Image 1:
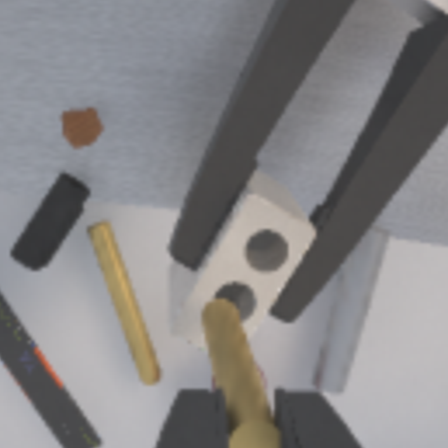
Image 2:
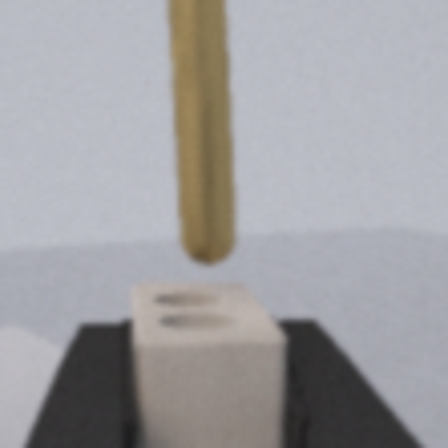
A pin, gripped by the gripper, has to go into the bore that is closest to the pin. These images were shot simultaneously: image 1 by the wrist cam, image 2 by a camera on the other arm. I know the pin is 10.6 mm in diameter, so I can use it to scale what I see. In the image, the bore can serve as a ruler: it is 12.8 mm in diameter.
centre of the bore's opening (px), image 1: (234, 302)
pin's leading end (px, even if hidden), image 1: (218, 311)
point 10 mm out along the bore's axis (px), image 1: (237, 314)
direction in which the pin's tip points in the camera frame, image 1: [-0.08, -0.41, 0.91]
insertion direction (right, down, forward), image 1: [-0.04, -0.41, 0.91]
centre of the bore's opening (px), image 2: (187, 299)
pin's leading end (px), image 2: (209, 264)
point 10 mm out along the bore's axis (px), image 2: (187, 245)
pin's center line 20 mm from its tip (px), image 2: (204, 155)
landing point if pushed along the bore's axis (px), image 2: (209, 295)
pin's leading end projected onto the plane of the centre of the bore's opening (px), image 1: (216, 304)

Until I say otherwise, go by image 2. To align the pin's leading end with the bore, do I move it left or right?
left

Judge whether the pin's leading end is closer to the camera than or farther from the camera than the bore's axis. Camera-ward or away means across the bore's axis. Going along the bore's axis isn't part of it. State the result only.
farther
